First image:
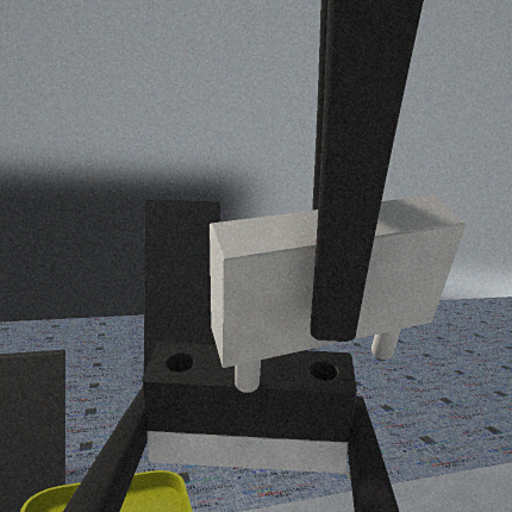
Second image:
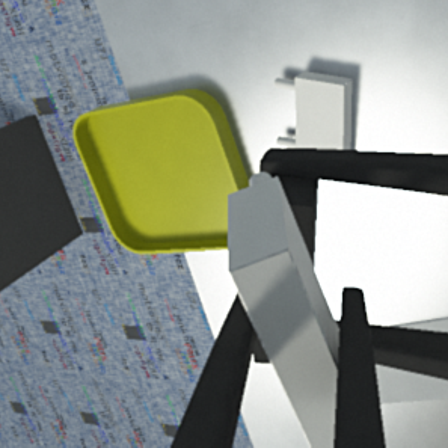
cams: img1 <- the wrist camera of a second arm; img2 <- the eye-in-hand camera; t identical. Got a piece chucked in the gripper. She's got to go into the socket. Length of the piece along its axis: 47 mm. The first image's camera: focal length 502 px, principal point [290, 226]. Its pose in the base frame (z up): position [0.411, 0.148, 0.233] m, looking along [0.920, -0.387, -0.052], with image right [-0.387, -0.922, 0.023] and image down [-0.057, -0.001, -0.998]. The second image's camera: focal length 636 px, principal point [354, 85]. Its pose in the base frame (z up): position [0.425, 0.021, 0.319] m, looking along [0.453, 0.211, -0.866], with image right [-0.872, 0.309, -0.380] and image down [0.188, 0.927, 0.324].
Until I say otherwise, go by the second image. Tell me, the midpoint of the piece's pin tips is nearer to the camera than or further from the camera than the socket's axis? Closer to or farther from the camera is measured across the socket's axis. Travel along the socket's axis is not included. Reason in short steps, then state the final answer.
The second image: leading end at [285, 239], socket at [282, 289]
The first image: leading end at [317, 367], socket at [252, 366]
Let g be the gap along the axis, d the offset away from the second image's camera, and s the offset to the right in the second image
s ≈ -1.8 mm
In the second image it looks -12.7 mm out along the axis: 0.61 g + 0.79 d + 0.01 s = -12.7
In the first image it looks 17.2 mm across the axis (right is positive): -0.98 d - 0.2 s = 17.2
Solving: g = 1.5 mm, d = -17.2 mm
Answer: Nearer

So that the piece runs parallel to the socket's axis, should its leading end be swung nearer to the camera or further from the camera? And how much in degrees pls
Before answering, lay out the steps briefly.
If it were straight, the piece would be seen about 34° from end-on
It's seen about 32° from end-on
Its back end leans 34 - 32 = 2° nearer to the camera, so its leading end points further from the camera
Answer: Nearer, 2°

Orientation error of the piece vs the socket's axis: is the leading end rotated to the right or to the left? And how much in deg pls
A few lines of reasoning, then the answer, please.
Leading end at [285, 239]
30 mm back along its center line: [295, 310]
If it were straight, that would be at [270, 313]
The difference has a component of 24.5 px to the right
At about 4.37 px/mm, that's 24.5 / 4.37 = 5.6 mm
Its back end leans asin(5.6 / 30) = 11° that way, so its leading end points to the left
Answer: Left, 11°

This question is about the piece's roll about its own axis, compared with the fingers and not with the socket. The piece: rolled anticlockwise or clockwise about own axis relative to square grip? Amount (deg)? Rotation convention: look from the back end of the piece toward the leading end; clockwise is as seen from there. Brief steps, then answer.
Across its leading end, its midline runs from [275, 243] to [295, 236]
Square in the fingers, that would run from [274, 240] to [296, 239]
So it's rolled about 21° anticlockwise
Answer: Anticlockwise, 21°

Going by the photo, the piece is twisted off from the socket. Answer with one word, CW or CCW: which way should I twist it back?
CW
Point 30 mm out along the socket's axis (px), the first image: [255, 267]
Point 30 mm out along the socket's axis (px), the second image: [267, 368]
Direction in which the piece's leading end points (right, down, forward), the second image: [-0.18, -0.31, 0.93]
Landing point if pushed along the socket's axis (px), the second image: [285, 236]
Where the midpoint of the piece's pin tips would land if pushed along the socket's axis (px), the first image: [317, 371]
